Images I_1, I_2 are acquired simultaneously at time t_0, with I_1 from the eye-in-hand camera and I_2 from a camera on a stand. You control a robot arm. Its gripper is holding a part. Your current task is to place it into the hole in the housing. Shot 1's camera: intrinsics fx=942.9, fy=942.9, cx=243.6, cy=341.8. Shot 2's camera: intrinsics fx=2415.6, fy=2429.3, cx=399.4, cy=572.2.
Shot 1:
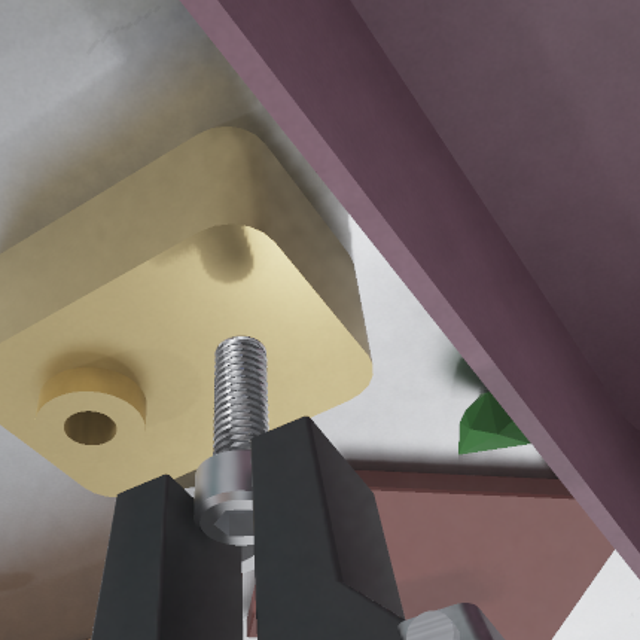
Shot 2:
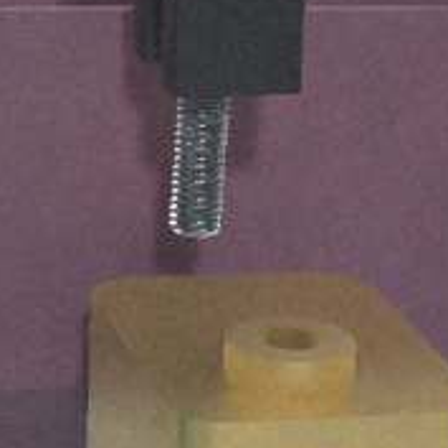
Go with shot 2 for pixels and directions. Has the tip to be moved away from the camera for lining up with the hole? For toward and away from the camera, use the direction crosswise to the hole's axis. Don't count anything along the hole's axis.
no

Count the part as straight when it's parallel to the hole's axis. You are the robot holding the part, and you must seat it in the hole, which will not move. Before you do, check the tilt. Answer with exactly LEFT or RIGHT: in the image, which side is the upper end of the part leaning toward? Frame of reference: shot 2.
RIGHT

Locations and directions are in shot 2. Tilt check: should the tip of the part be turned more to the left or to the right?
right

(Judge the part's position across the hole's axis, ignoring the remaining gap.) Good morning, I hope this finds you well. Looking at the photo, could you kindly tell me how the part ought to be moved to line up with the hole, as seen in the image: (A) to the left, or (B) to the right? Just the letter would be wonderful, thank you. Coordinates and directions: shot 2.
B

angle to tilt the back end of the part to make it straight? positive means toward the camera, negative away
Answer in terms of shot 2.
-2°

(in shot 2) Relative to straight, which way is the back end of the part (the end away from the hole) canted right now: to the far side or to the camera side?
Camera side
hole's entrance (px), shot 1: (90,428)
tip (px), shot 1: (240,352)
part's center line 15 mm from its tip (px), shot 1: (241,431)
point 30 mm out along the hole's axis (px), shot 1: (74,582)
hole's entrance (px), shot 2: (290,339)
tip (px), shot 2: (194,229)
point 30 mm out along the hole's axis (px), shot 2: (303,133)
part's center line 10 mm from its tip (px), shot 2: (199,166)
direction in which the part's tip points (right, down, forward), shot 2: [-0.11, 0.88, 0.45]
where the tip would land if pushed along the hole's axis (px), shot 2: (192,264)
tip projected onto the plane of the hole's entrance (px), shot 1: (239,326)

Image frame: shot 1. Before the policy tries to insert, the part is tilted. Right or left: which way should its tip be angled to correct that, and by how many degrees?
Left, 2 degrees

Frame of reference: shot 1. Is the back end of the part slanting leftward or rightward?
It slants leftward.
